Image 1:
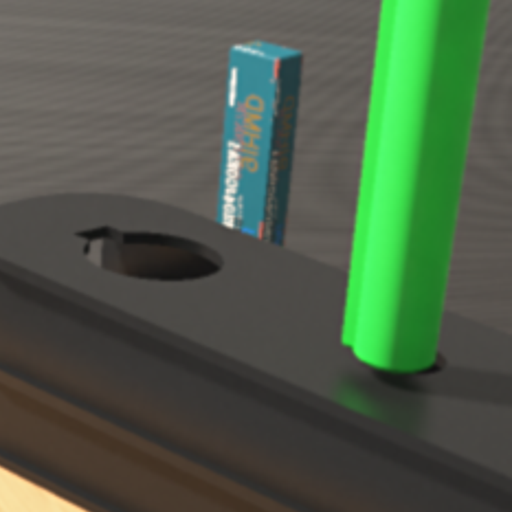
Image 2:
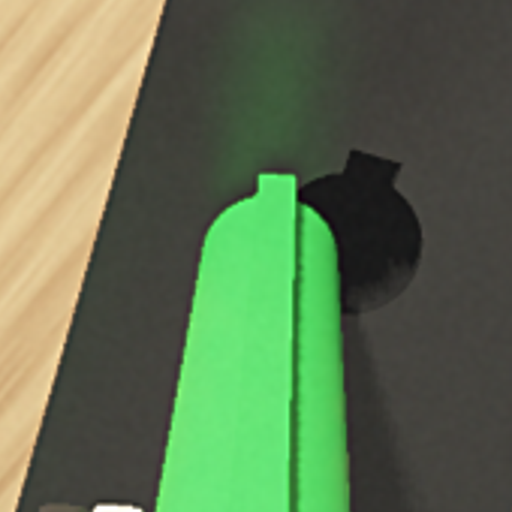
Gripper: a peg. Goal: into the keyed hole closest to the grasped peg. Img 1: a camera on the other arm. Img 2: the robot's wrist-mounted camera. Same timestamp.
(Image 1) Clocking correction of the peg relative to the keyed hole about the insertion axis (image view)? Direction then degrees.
CW 12 deg
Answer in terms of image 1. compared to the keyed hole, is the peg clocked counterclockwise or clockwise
counterclockwise
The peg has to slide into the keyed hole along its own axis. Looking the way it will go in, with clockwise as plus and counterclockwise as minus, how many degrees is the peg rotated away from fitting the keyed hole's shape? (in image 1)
-12°
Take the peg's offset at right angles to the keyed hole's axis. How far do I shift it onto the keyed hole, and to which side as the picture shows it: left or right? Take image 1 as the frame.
1.2 mm to the right
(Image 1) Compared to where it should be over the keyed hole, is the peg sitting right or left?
left
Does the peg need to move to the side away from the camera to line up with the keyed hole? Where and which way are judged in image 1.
Yes
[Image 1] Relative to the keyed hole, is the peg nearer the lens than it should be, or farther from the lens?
Nearer
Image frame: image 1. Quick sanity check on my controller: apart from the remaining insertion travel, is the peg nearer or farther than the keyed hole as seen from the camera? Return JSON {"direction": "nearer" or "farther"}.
{"direction": "nearer"}
